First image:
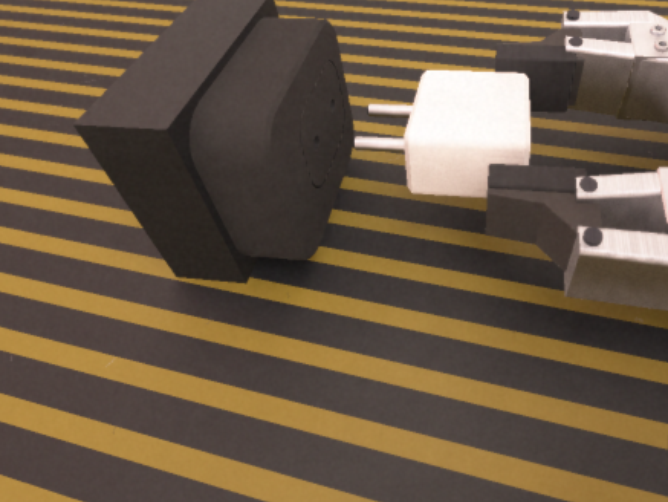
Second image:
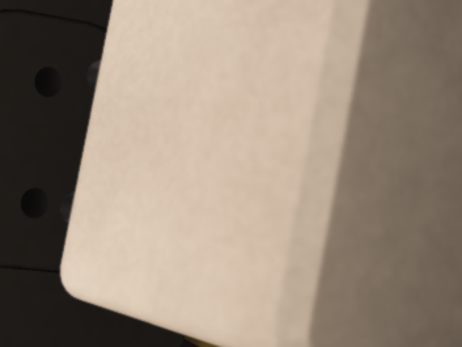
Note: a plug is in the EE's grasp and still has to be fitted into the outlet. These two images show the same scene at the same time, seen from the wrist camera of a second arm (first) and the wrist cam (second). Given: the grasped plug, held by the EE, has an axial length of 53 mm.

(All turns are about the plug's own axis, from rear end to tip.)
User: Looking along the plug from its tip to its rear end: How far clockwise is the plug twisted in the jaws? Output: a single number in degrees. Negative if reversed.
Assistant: -13
